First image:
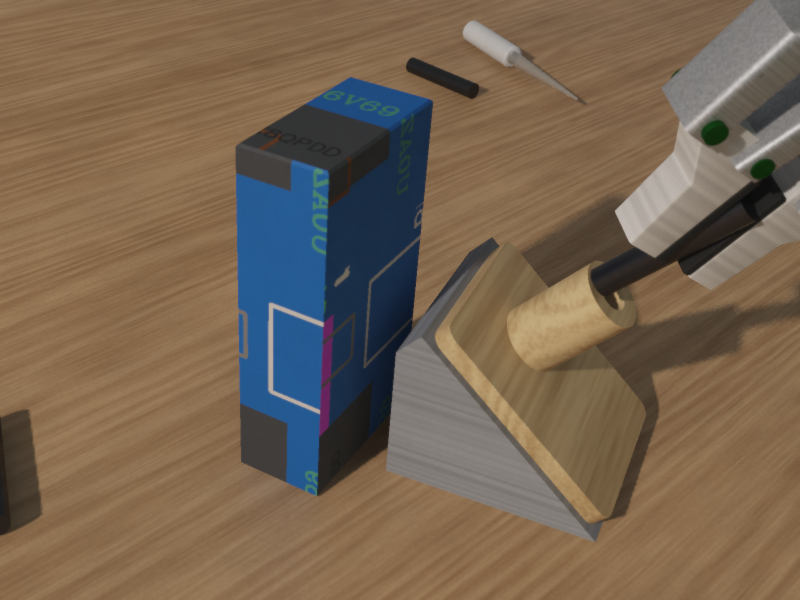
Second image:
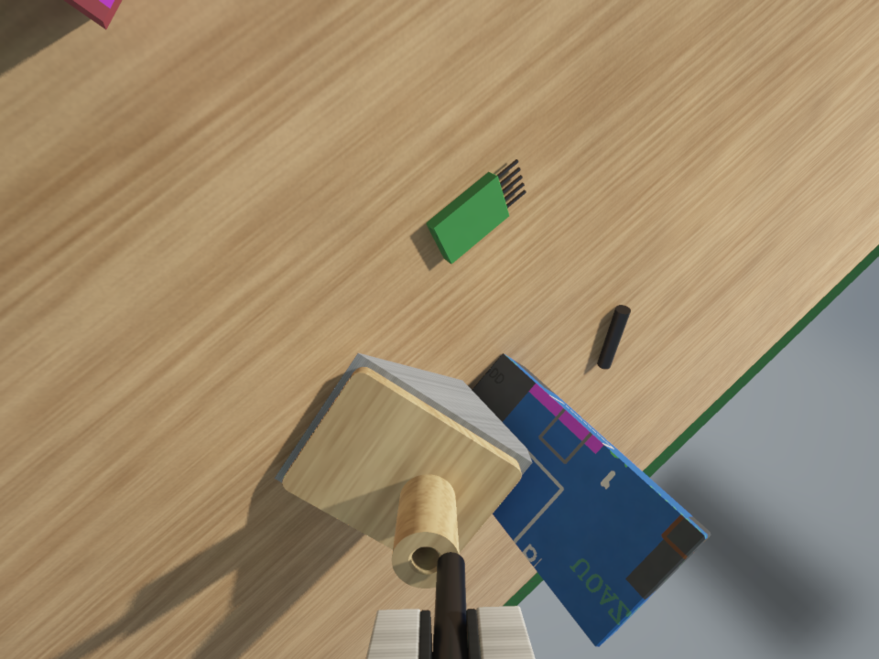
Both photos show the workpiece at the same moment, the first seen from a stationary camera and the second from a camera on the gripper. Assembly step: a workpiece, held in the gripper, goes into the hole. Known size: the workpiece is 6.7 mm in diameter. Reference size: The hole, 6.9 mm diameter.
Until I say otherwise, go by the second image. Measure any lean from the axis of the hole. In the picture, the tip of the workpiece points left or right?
right

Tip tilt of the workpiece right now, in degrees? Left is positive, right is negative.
-2°

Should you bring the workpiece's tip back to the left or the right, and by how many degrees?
The left, 2°

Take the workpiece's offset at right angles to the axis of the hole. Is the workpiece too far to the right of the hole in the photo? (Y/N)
Y

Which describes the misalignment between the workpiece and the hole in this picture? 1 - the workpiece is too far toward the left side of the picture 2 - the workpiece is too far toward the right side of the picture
2
